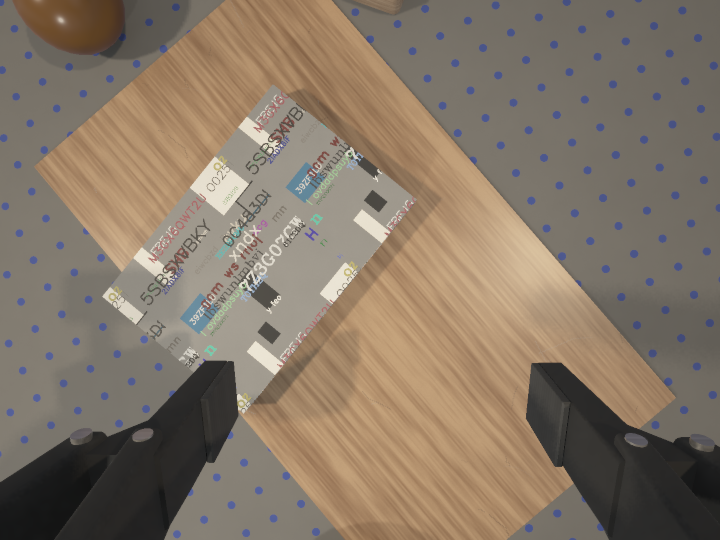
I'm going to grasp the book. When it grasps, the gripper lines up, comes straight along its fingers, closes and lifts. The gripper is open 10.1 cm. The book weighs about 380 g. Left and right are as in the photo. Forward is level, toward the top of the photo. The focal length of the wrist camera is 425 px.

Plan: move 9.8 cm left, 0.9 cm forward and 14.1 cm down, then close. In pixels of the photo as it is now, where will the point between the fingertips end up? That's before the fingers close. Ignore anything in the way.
(233, 319)

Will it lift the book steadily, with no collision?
No

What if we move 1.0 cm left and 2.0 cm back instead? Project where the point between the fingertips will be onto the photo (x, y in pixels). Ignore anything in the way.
(352, 447)

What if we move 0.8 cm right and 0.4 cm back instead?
(404, 400)

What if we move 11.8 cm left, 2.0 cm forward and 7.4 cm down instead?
(154, 312)

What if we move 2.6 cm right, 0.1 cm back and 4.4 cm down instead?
(436, 365)

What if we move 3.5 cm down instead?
(379, 367)

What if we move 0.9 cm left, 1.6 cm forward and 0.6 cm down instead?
(355, 339)

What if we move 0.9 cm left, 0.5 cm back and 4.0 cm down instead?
(358, 375)

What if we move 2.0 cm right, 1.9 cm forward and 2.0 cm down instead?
(430, 327)
